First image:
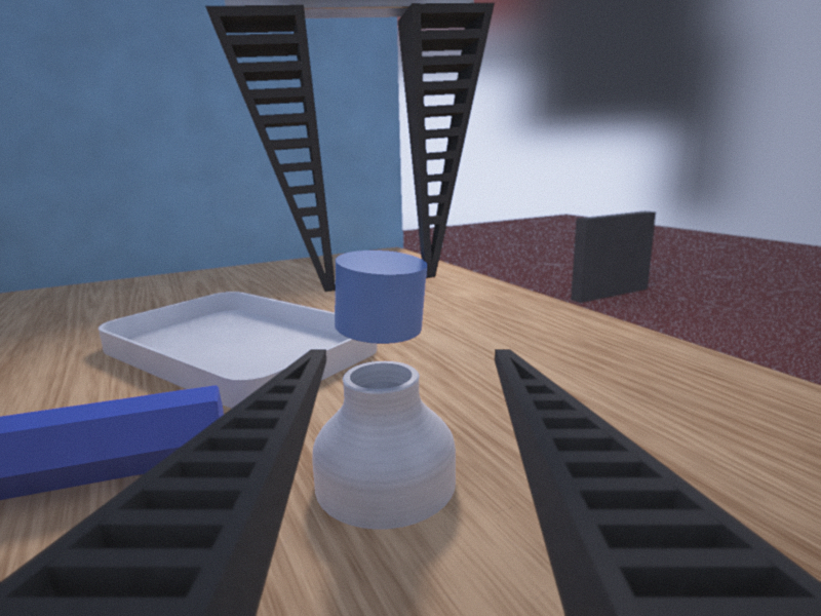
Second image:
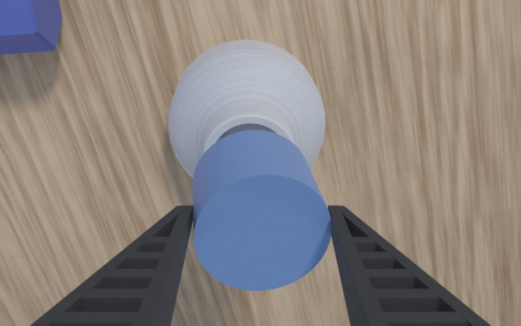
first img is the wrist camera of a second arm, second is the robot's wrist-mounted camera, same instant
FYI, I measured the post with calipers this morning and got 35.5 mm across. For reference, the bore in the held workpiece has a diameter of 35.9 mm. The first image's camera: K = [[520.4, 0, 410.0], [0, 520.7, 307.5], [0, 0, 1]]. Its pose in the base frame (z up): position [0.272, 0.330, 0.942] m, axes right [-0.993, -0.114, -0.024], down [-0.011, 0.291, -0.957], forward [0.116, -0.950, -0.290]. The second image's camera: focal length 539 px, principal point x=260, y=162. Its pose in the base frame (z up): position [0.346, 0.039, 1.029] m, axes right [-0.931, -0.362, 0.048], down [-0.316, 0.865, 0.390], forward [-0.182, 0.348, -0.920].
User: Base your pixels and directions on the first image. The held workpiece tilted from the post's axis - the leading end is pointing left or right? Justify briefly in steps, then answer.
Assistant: Leading end at x=378, y=326
30 mm back along its center line: x=381, y=262
If it were straight, that would be at x=375, y=261
The difference has a component of 6.1 px right
At about 2.29 px/mm, that's 6.1 / 2.29 = 2.7 mm
Its back end leans asin(2.7 / 30) = 5° that way, so its leading end points left
Final answer: Left

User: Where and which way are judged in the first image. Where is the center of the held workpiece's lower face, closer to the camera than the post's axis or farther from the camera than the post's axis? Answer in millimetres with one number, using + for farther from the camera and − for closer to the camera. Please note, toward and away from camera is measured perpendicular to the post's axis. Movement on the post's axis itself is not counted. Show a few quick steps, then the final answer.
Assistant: The first image: leading end at x=378, y=326, post at x=381, y=375
The second image: leading end at x=251, y=184, post at x=249, y=160
Let g be the gap along the axis, d the offset away from the first image's camera, and s the offset to the right in the first image
s ≈ -0.3 mm
In the first image it looks 22.1 mm out along the axis: 0.91 g + 0.41 d = 22.1
In the second image it looks 8.0 mm out along the axis: 0.39 g - 0.89 d + 0.23 s = 8.0
Solving: g = 23.7 mm, d = 1.3 mm
Final answer: 1.3

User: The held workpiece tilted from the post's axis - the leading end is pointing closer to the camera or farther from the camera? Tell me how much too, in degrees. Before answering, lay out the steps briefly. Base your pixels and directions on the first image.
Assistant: If it were straight, the held workpiece would be seen about 71° from end-on
It's seen about 68° from end-on
Its back end leans 71 - 68 = 3° closer to the camera, so its leading end points farther from the camera
Final answer: 3° farther
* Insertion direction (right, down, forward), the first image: [0.02, 0.96, 0.29]
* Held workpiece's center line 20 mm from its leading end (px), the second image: x=259, y=216
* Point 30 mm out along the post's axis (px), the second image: x=252, y=195
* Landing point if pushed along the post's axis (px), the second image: x=249, y=157
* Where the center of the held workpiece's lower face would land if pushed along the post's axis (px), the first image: x=380, y=374
